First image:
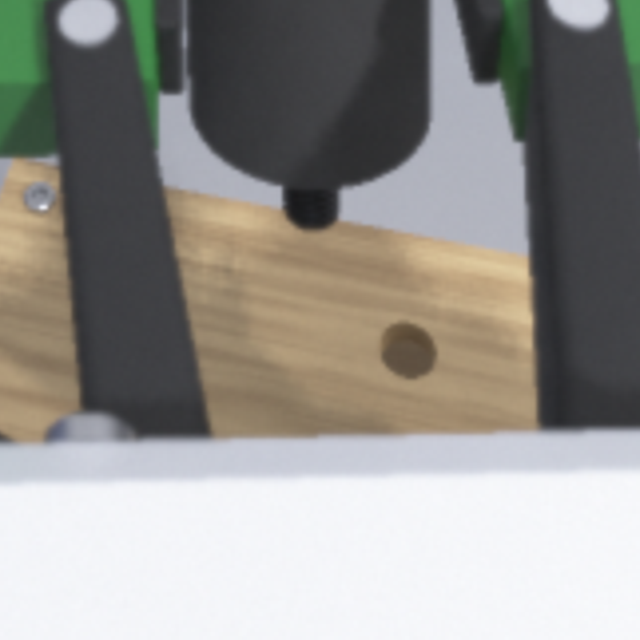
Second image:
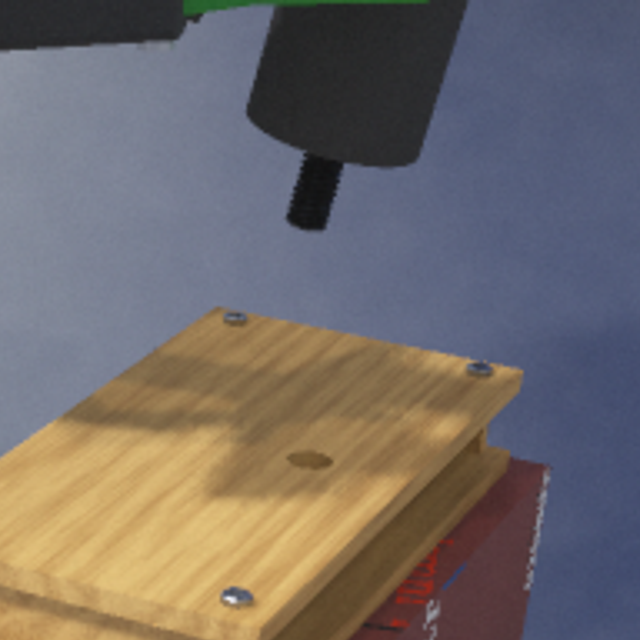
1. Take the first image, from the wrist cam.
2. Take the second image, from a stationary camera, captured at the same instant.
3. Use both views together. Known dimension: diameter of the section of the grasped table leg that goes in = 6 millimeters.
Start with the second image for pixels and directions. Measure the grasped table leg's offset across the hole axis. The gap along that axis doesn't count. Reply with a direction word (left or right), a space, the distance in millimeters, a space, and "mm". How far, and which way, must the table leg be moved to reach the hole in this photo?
right 4.5 mm
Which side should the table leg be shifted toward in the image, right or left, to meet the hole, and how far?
Right, 4.5 mm
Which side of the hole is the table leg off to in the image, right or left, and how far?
Left, 4.5 mm
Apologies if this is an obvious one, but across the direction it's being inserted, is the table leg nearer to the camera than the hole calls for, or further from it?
further
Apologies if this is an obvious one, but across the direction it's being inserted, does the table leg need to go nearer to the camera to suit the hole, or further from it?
nearer
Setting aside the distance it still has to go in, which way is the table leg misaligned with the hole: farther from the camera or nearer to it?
Farther
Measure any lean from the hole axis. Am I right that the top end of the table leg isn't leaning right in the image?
No
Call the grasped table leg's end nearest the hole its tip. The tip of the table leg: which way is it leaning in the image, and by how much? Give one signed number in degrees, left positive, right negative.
10°
